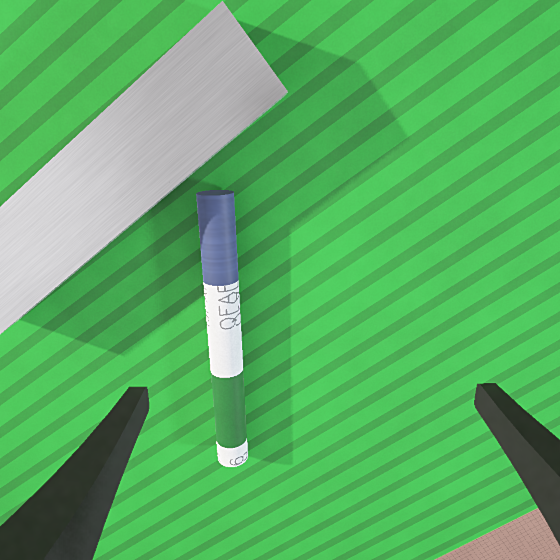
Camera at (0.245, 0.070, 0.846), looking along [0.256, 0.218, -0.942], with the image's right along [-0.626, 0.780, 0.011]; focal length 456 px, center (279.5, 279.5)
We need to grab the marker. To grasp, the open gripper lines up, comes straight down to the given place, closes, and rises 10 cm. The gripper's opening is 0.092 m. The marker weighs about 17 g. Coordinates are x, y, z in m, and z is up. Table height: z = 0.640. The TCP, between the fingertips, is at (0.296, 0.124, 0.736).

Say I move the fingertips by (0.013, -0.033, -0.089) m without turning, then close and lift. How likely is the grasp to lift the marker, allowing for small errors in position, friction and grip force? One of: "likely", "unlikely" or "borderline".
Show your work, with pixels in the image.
Open fingertips: (121, 264) and (323, 263)
Their height above the table: 0.007 m
Way in: clear.
The fingers overlap it by 0.009 m from their tips.
Width at the pads: 0.015 m
Once gripped, the pads press on it head-on.
Weight: about 17 g
Center of mass: (224, 337), 0.037 m horizontally from the middle of where it's gripped
The pads can hold that.
Answer: likely

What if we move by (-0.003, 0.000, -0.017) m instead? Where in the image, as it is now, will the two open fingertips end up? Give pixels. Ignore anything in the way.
(167, 358) and (460, 356)

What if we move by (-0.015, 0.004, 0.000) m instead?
(191, 369) and (524, 366)

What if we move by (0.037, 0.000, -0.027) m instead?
(110, 421) and (368, 418)

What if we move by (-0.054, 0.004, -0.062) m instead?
(279, 212) and (519, 211)
